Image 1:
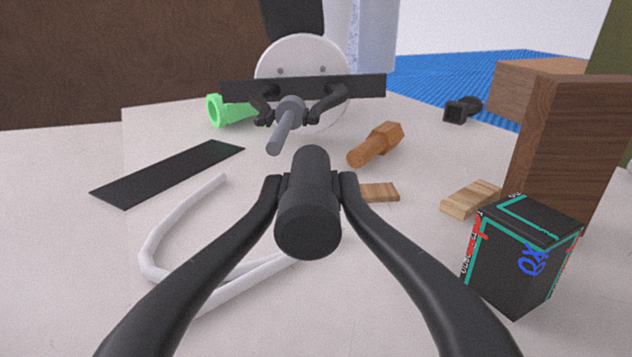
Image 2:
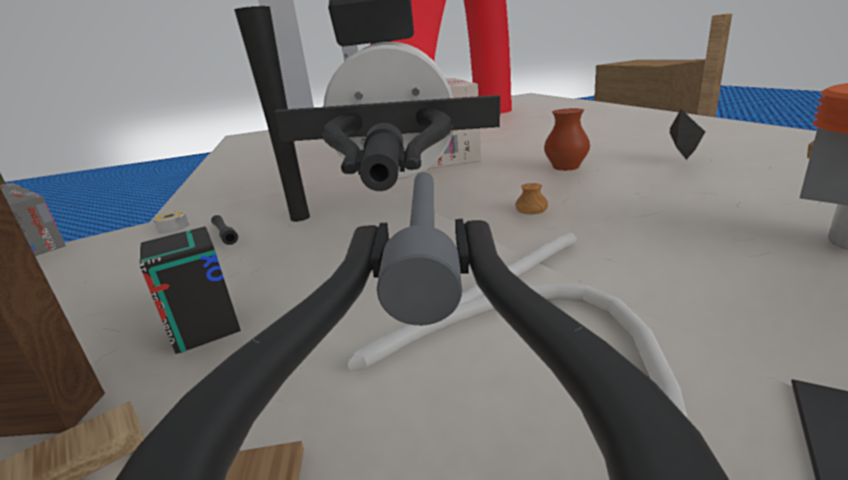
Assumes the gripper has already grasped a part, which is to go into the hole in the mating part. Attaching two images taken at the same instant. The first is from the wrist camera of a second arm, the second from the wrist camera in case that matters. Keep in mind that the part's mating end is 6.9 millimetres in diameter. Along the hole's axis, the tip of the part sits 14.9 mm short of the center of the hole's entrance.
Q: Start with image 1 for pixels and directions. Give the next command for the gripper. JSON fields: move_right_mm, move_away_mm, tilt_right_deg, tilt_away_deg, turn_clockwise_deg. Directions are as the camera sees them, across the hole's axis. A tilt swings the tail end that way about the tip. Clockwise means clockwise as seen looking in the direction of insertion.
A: {"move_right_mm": 16.4, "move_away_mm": -3.7, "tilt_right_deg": -3, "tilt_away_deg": 1, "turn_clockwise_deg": 0}
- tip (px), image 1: (273, 149)
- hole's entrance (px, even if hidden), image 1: (311, 162)
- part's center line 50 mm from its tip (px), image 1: (288, 118)
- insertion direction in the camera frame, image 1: [-0.01, 0.44, -0.90]
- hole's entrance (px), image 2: (378, 173)
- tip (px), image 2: (423, 181)
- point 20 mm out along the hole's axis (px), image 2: (375, 191)
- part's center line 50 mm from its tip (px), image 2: (421, 248)
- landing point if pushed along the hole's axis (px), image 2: (422, 168)
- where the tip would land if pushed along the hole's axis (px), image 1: (268, 162)
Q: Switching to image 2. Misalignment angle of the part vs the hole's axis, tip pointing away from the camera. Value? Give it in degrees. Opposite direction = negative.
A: 0
